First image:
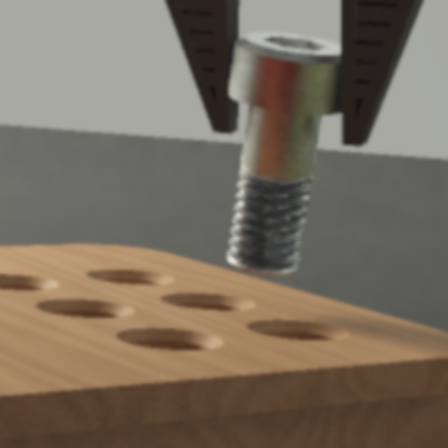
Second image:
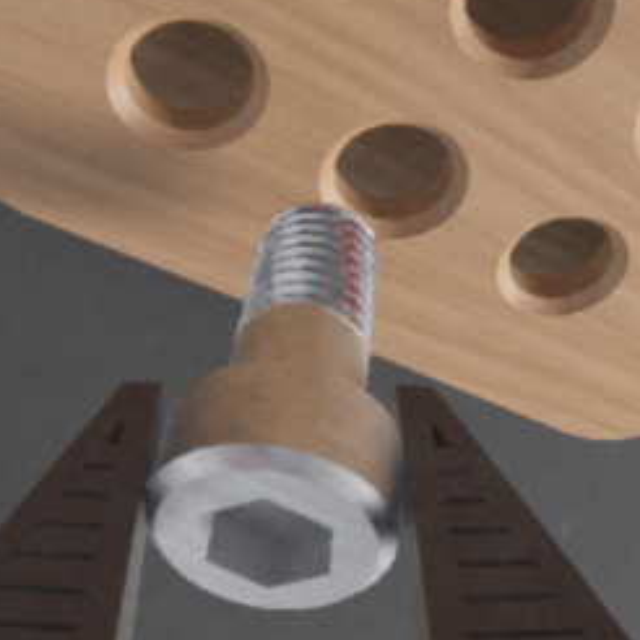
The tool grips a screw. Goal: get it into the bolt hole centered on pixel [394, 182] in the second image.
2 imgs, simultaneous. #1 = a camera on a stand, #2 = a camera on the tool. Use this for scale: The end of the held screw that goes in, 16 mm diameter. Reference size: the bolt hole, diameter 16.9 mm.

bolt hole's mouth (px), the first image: (207, 301)
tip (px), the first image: (262, 264)
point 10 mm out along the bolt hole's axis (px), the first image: (210, 256)
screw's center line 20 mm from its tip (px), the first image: (275, 176)
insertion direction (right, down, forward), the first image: [-0.06, 0.99, 0.13]
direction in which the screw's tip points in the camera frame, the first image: [-0.12, 0.95, 0.28]
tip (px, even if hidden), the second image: (320, 249)
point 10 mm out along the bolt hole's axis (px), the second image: (401, 229)
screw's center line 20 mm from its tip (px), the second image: (303, 347)
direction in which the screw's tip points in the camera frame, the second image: [0.17, -0.64, 0.75]
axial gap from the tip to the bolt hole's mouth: 8.9 mm
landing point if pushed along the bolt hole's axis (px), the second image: (319, 207)
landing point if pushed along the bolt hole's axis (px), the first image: (259, 305)
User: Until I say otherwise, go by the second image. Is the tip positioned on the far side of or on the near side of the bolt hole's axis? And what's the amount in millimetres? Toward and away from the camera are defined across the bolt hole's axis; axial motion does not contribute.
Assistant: 3.4 mm to the far side
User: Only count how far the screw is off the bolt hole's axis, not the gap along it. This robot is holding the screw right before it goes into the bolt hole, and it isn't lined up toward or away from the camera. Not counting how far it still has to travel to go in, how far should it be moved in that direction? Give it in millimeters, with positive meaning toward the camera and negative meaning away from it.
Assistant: +3.4 mm
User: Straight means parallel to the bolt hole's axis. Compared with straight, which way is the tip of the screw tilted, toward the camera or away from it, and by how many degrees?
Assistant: Away from the camera, 7°
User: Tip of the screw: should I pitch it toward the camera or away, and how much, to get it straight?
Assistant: Toward, 7°
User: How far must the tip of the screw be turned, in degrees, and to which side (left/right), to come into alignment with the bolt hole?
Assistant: 6 degrees, left
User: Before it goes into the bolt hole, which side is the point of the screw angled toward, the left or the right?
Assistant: It's angled toward the right.
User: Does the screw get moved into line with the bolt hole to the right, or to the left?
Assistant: right
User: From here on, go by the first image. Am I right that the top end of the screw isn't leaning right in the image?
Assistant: No
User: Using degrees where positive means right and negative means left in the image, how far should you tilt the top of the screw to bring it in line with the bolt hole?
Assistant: -4°
